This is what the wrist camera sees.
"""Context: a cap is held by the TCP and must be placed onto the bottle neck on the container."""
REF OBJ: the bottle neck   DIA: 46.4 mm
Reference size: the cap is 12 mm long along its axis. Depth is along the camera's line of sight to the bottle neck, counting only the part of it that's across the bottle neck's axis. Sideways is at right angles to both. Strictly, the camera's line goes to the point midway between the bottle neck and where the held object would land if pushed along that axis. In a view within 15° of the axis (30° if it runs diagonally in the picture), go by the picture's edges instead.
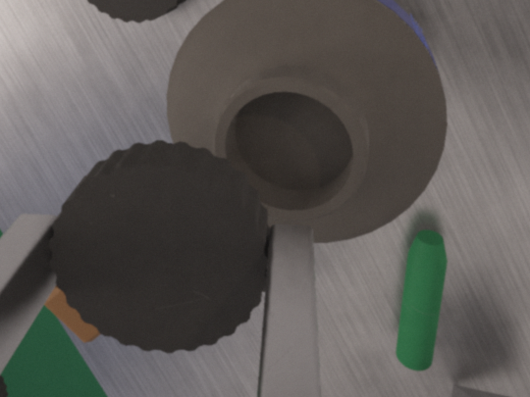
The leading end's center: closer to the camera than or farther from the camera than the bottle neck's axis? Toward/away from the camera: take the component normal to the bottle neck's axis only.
Farther
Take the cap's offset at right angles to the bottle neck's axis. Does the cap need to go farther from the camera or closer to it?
Closer to the camera, by 20.0 mm.
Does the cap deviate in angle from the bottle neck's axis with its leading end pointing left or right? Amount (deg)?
Left, 8 degrees
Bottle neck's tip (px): (287, 153)
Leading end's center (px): (169, 232)
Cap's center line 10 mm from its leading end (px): (160, 258)
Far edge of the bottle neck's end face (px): (256, 210)
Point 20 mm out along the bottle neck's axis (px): (274, 187)
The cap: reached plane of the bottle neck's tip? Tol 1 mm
No
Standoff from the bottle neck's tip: 29.5 mm
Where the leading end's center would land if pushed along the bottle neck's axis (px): (206, 176)
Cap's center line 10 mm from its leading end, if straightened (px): (154, 257)
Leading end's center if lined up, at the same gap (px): (267, 207)
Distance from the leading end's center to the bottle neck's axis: 27.3 mm
